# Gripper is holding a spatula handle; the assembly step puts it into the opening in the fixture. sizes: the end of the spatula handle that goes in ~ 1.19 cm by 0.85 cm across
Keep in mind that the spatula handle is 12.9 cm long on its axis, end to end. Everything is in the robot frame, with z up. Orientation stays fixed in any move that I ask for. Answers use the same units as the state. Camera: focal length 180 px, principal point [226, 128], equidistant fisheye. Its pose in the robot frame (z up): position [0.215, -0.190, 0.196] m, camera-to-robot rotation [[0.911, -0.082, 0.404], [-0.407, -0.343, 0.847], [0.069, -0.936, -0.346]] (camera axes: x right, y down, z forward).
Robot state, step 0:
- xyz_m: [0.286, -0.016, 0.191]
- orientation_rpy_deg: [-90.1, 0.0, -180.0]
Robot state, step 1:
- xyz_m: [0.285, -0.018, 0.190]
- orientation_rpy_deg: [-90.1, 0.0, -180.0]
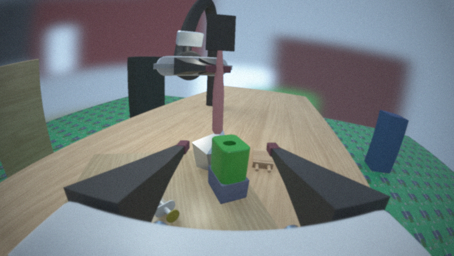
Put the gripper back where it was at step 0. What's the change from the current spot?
[0.001, 0.002, 0.001]
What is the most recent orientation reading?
[-90.1, 0.0, -180.0]
